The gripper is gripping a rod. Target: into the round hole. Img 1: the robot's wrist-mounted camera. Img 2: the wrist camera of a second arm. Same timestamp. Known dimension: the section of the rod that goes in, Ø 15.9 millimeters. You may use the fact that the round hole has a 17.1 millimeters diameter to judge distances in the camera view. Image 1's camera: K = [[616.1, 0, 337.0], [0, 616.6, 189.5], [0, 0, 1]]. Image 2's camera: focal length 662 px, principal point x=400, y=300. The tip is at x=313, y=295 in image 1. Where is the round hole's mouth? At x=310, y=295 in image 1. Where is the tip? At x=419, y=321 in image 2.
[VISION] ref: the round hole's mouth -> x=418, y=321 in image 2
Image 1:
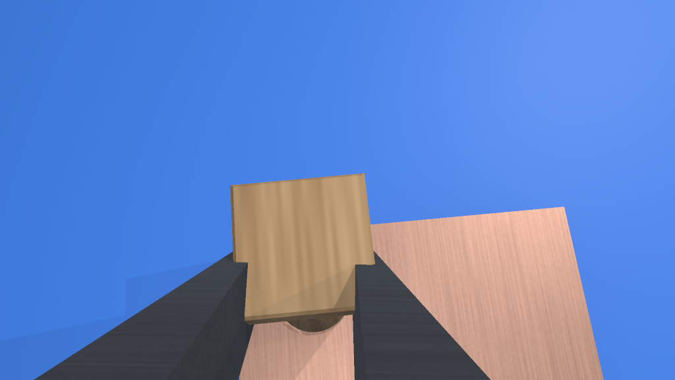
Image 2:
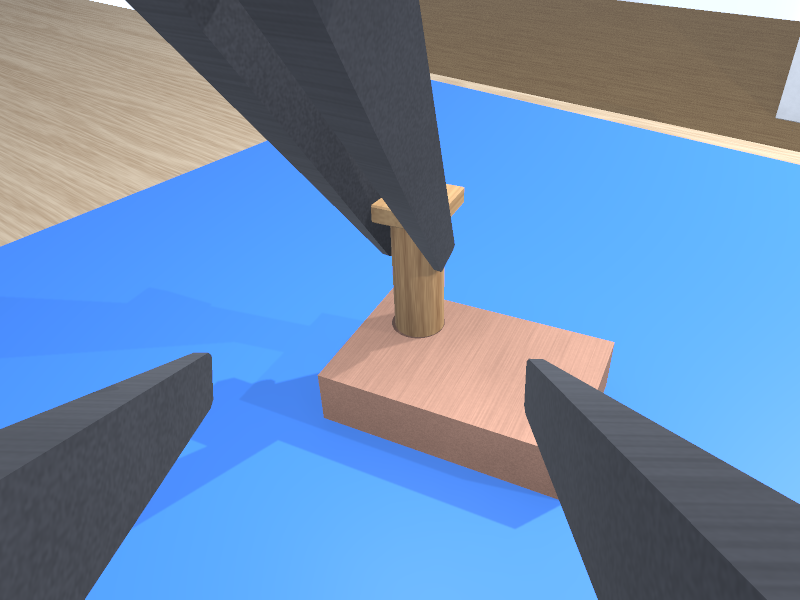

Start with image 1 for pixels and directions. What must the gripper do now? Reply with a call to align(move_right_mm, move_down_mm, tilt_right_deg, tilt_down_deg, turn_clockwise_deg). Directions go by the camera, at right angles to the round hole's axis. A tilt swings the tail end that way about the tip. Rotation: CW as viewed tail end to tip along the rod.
align(-0.5, 0.0, 0, 0, 0)
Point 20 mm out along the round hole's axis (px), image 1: x=306, y=277
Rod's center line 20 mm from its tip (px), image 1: x=309, y=277
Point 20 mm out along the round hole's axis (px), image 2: x=416, y=270
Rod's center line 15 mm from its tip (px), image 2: x=418, y=283
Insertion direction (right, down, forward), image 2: [0.04, 0.81, 0.58]
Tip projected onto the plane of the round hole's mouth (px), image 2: x=419, y=322
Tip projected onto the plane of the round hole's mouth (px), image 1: x=313, y=295
